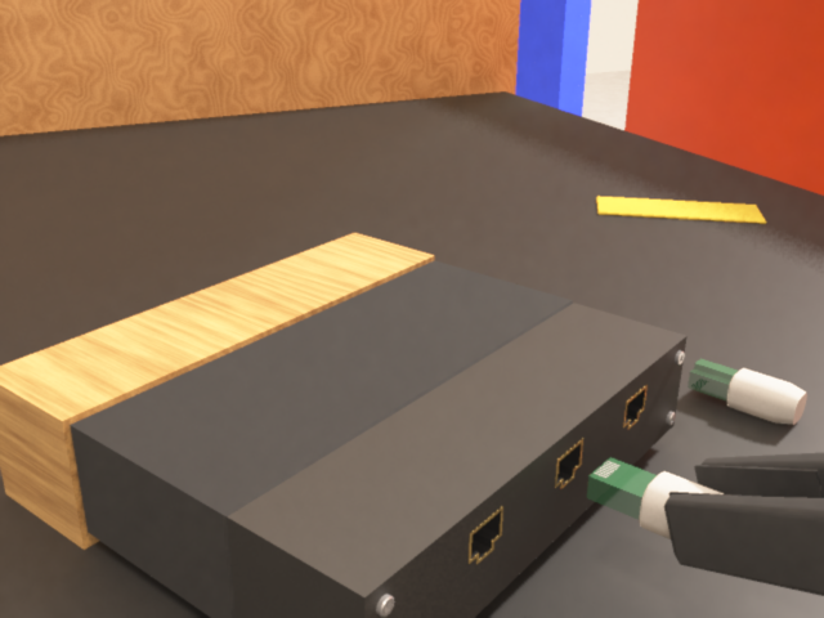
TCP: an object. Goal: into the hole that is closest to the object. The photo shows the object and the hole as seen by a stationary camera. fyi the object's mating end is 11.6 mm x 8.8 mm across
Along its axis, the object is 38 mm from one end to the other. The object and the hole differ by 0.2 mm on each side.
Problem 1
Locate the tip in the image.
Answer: (598, 477)
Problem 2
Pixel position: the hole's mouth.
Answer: (569, 462)
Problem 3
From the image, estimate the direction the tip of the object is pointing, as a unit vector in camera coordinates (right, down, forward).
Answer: [-0.78, -0.25, 0.58]
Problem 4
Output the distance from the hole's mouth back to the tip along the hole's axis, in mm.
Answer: 8.6 mm
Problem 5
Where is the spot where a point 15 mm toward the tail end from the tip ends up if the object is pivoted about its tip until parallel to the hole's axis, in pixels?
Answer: (651, 499)
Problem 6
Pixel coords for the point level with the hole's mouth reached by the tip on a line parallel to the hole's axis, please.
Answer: (568, 465)
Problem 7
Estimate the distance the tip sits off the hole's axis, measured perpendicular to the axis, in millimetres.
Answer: 0.8 mm
